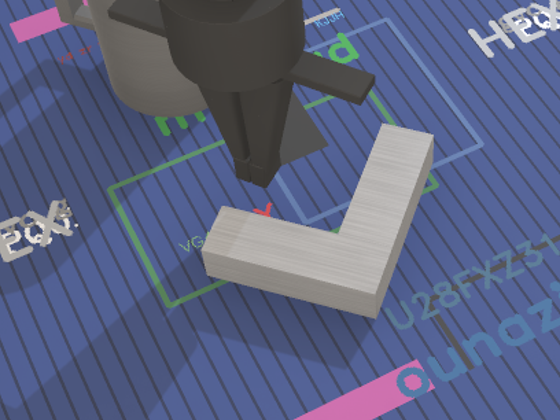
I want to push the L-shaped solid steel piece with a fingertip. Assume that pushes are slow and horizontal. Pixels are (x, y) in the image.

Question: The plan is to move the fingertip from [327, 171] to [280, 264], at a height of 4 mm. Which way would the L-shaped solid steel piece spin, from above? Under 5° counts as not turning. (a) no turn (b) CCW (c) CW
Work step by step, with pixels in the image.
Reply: In the image, it goes mostly down.
The center of mass is at [339, 231]. Projected to the push's height, it's at [340, 239].
The push's line passes left of the center of mass.
Pushing down, left of the center of mass, turns it counterclockwise.
Answer: b
